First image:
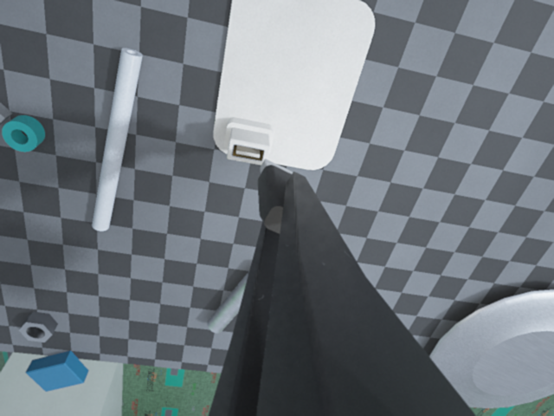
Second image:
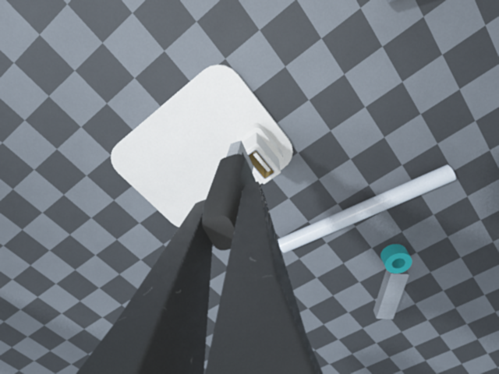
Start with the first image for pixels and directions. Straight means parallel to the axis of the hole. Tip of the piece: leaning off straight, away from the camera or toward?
Away
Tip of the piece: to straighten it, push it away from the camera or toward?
Toward
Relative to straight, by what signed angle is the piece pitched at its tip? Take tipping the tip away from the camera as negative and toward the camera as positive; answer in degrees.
-7°
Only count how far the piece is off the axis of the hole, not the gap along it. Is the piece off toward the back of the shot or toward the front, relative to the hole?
Toward the back
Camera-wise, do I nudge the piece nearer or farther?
nearer
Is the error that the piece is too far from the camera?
Yes
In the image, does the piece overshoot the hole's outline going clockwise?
Yes.
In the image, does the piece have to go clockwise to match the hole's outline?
No.
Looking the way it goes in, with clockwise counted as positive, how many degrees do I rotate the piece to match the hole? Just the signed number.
-16
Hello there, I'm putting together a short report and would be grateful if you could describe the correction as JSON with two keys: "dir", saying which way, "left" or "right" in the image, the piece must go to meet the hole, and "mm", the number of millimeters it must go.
{"dir": "left", "mm": 10.9}
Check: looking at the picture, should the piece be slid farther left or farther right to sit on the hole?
Farther left
